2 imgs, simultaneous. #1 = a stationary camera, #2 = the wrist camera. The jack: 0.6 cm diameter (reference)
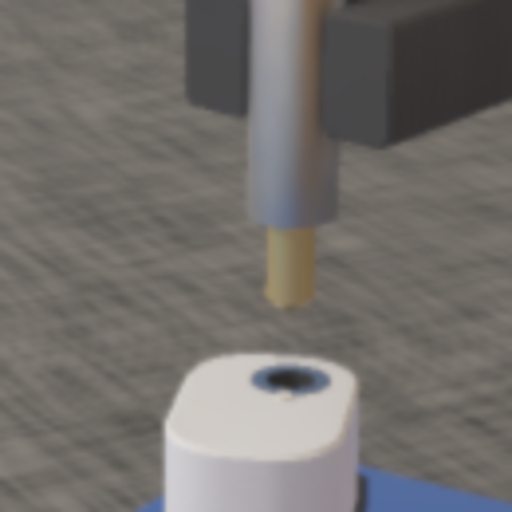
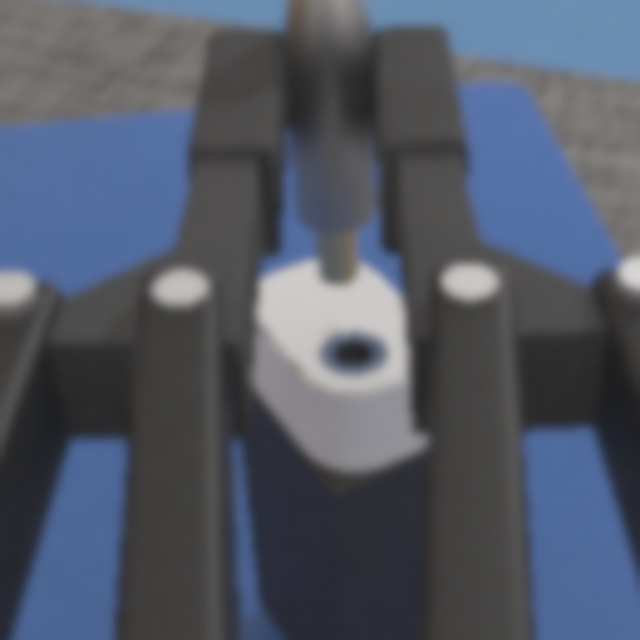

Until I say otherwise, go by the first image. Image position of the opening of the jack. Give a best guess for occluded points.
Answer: [290, 380]
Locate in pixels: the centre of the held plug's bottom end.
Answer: [290, 303]
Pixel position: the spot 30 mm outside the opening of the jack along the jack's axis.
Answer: [294, 137]
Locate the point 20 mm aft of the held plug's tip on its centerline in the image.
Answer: [293, 139]
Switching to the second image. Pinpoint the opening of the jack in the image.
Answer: [353, 353]
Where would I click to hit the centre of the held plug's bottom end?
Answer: [338, 279]
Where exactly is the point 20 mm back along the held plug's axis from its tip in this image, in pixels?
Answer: [332, 151]
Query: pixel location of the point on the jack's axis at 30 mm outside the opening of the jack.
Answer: [348, 167]
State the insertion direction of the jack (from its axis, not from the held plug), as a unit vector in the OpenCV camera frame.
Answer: [0.02, 0.89, 0.46]
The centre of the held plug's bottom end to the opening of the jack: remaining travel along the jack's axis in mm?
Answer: 10.9 mm
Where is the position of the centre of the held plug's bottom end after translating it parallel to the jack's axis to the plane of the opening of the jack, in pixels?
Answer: [340, 341]
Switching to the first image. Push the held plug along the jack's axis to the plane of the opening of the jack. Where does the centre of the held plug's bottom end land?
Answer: [288, 390]
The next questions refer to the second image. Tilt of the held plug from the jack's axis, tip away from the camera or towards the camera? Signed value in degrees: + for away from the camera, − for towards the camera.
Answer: 0
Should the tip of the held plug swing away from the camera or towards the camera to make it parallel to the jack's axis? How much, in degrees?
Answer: 0 deg
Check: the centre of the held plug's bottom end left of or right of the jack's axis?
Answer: Left
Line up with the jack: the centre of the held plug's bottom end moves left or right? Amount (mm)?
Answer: 1.7 mm right
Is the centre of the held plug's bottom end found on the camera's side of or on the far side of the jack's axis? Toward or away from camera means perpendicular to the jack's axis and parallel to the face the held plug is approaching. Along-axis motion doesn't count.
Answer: Far side
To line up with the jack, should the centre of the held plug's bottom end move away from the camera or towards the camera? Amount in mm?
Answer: 2.6 mm towards
